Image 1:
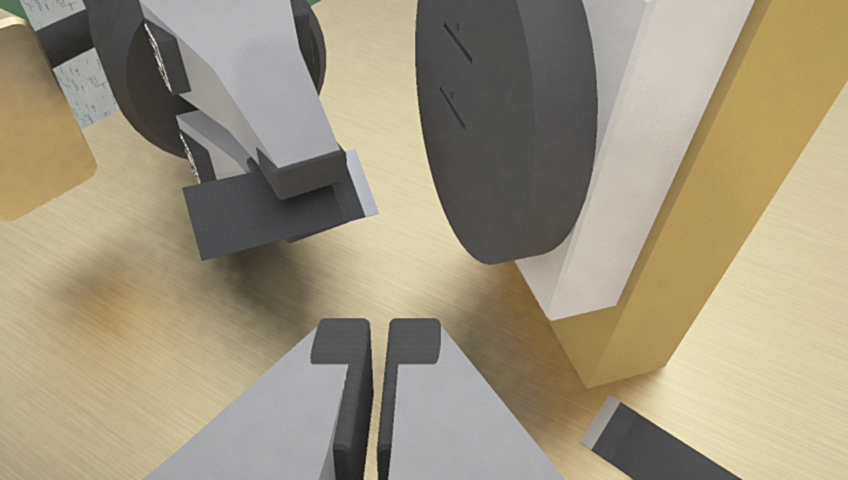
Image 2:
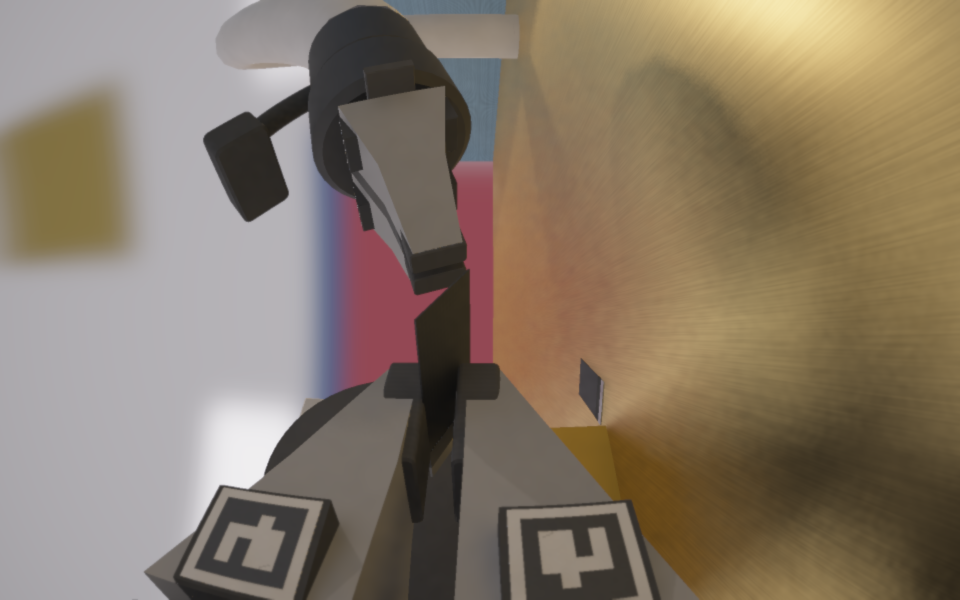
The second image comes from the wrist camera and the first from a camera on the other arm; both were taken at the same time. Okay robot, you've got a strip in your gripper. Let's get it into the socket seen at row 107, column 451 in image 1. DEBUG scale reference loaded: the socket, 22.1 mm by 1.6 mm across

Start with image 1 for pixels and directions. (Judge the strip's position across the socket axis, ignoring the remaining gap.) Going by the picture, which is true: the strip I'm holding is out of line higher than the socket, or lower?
lower

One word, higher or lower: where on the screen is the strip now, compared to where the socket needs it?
lower

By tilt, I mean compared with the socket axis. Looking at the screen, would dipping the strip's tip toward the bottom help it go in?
Yes

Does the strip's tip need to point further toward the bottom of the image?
Yes

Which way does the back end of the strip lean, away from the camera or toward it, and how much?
Toward the camera, 5 degrees.

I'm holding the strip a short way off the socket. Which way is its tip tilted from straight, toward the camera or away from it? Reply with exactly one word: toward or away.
away

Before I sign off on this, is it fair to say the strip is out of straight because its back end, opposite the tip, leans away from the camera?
No

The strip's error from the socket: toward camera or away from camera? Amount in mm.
Away from camera, 6.4 mm.

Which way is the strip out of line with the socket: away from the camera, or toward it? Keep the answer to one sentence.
It is out of line away from the camera.

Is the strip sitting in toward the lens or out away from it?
out
